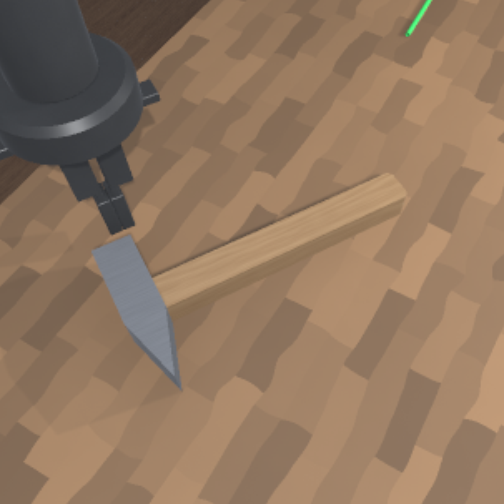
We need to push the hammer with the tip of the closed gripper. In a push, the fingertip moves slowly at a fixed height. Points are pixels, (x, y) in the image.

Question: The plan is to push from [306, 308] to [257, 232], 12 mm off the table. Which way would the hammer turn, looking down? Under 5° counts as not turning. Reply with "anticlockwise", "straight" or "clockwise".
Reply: anticlockwise
